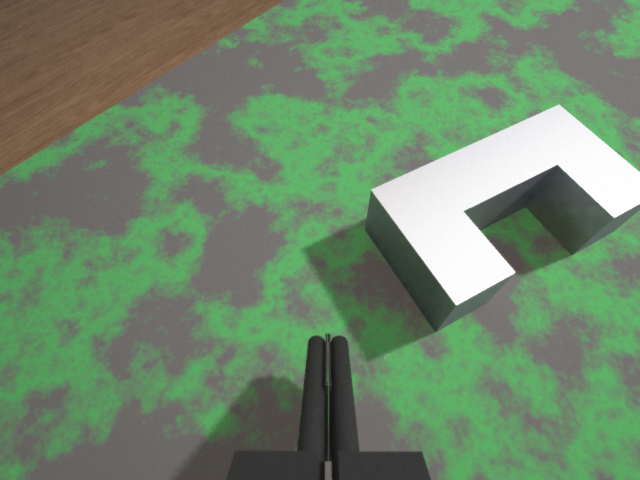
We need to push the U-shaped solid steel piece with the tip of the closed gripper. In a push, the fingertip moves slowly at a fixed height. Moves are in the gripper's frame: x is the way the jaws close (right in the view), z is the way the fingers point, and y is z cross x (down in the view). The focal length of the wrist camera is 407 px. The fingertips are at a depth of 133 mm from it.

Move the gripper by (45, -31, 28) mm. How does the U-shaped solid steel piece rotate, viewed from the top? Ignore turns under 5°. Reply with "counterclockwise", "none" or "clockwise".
none

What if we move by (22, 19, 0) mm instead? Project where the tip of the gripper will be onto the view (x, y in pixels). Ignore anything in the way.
(394, 416)
